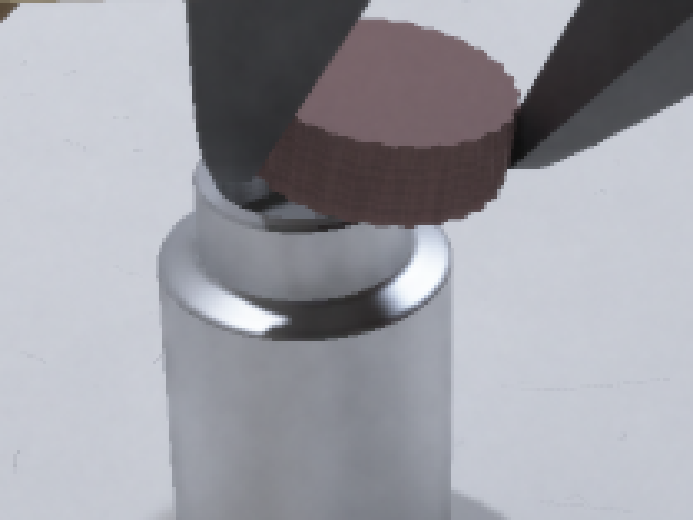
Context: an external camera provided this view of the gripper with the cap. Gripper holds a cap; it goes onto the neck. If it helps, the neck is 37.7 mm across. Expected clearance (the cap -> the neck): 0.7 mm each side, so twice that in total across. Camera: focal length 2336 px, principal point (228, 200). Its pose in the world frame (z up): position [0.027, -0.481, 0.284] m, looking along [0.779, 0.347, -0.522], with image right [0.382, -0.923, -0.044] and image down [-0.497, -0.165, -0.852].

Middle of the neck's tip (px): (302, 170)
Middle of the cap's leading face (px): (373, 156)
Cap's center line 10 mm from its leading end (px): (382, 104)
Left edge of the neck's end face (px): (196, 173)
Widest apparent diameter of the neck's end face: 211 px
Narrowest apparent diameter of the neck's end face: 108 px
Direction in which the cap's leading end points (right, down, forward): [-0.11, 0.85, 0.52]
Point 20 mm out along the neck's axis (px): (298, 68)
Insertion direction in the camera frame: [0.04, 0.85, 0.52]
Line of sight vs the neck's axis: 59°
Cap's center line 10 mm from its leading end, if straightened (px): (372, 104)
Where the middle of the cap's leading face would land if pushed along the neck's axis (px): (374, 201)
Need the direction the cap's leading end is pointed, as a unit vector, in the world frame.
[-0.06, 0.14, -0.99]
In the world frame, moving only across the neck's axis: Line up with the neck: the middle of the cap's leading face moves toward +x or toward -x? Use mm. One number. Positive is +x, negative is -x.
5.6
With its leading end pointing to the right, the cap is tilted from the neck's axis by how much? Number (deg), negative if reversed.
-9
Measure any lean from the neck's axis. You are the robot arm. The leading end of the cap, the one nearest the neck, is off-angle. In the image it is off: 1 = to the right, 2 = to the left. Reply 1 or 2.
2
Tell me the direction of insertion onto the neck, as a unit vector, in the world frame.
[0.00, 0.00, -1.00]
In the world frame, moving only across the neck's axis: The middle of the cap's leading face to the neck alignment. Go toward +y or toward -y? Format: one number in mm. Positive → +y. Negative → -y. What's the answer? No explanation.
15.1
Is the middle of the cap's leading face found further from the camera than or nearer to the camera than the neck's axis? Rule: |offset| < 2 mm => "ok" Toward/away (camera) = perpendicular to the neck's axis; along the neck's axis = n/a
Nearer
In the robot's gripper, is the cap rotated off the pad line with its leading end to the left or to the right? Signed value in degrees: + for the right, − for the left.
-4
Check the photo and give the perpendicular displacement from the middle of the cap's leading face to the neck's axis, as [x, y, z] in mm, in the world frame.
[5.6, 15.1, 0.0]
